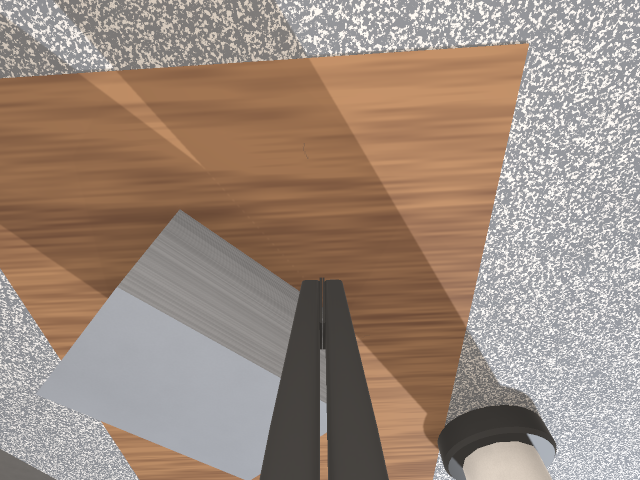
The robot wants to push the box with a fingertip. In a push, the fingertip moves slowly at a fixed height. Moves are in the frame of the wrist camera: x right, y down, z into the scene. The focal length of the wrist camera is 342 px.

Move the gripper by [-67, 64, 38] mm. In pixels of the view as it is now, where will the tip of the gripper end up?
[190, 404]

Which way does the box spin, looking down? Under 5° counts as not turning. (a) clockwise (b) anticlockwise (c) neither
c

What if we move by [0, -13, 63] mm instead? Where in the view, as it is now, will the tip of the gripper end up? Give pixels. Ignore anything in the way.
[321, 252]

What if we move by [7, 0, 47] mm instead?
[334, 277]

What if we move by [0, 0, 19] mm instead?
[321, 283]
